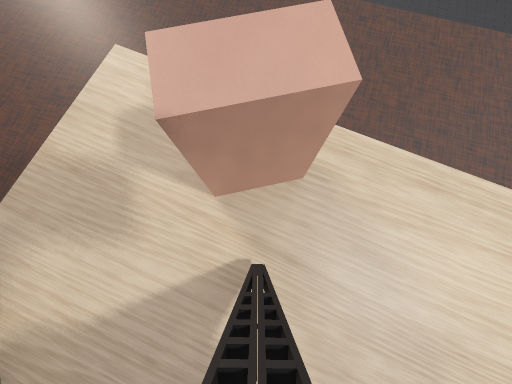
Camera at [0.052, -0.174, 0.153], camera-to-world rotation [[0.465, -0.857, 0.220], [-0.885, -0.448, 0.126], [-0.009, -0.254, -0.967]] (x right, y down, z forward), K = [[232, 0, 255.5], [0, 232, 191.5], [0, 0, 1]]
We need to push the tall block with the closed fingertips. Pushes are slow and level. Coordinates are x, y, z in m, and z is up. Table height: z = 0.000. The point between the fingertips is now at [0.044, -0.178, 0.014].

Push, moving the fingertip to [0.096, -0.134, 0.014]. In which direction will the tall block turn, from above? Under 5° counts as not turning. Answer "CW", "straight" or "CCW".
CW

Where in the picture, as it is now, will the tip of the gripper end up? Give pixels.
[235, 159]

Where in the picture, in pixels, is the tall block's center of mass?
[252, 132]

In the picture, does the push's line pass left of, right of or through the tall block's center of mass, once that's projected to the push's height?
Left of it

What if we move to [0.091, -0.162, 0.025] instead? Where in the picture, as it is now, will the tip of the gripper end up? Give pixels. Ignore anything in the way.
[271, 180]

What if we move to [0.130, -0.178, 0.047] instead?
[334, 117]

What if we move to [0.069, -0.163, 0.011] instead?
[255, 218]
